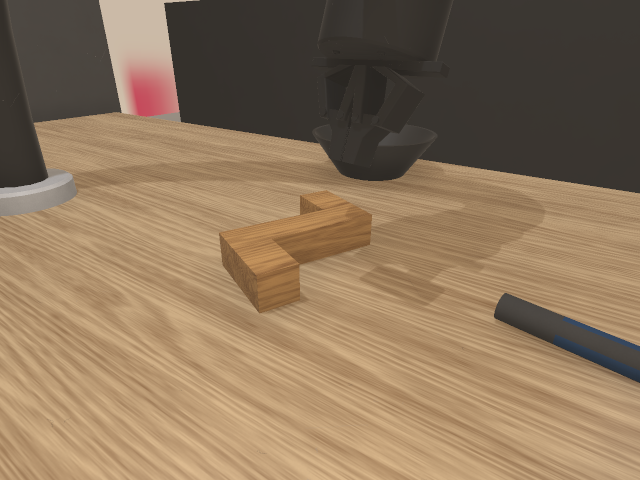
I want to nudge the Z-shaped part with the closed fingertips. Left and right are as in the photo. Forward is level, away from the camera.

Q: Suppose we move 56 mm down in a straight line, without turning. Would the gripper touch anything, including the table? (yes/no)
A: yes
